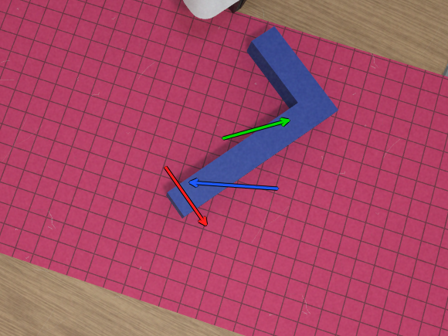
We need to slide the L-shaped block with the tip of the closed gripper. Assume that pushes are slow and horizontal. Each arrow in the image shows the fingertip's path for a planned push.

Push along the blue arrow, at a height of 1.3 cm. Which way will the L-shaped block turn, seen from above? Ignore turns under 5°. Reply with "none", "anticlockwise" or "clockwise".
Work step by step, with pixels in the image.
The push goes from (277, 188) to (190, 182).
In the image, it goes mostly left.
The center of mass is at (260, 127).
The push's line passes below the center of mass.
Pushing left, below the center of mass, turns it clockwise.
Answer: clockwise
